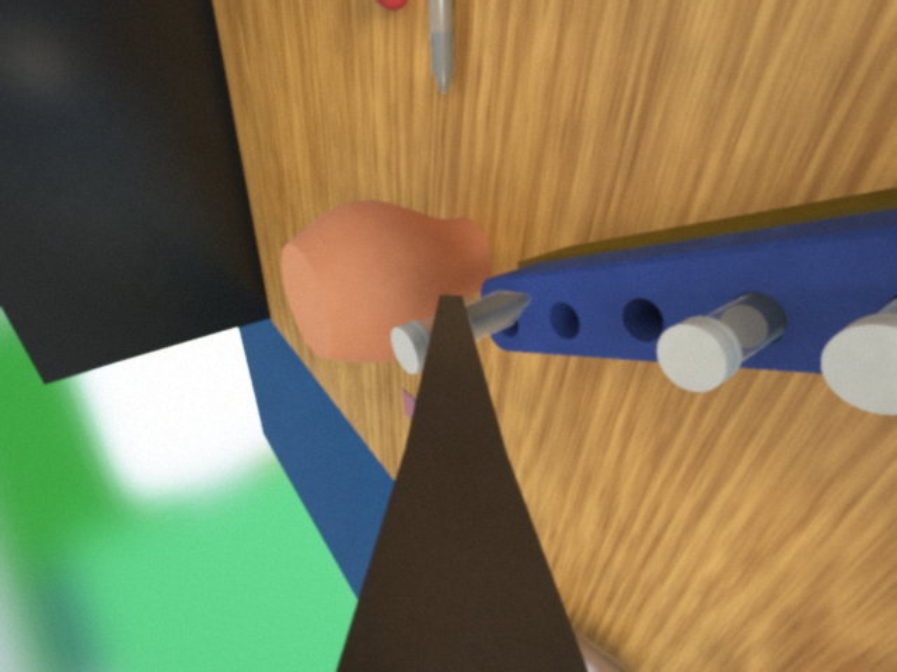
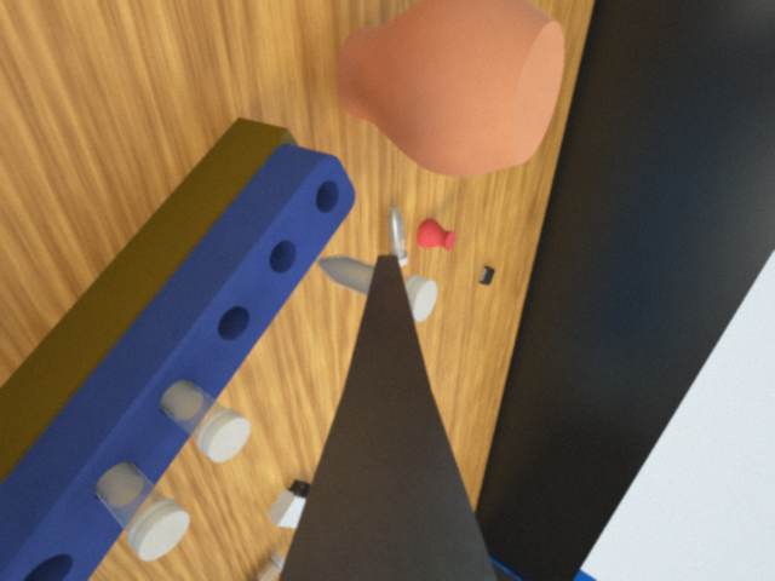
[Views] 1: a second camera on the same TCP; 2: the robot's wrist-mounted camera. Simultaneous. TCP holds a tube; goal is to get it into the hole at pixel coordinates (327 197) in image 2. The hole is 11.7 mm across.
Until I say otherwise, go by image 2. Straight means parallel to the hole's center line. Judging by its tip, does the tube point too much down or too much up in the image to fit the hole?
down
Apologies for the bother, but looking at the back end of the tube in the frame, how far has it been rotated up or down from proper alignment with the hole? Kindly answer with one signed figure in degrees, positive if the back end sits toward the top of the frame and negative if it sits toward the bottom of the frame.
+2°
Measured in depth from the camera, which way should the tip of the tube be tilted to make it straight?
Toward the camera
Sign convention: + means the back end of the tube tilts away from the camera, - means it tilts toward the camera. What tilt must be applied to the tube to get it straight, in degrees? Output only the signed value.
+2
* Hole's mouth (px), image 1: [506, 321]
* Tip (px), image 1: [527, 297]
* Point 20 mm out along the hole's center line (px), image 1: [460, 339]
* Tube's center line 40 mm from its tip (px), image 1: [416, 345]
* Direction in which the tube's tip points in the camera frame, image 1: [0.80, -0.35, 0.48]
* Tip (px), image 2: [319, 261]
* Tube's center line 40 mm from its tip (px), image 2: [415, 297]
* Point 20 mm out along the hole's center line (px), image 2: [372, 211]
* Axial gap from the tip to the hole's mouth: 6.1 mm
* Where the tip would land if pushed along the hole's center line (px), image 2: [306, 256]
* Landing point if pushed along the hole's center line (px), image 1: [542, 292]
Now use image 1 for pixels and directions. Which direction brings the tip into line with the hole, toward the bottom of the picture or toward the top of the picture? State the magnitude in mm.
Down, 4.6 mm
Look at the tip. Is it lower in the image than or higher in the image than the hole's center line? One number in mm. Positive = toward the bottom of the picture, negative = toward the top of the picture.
-4.6
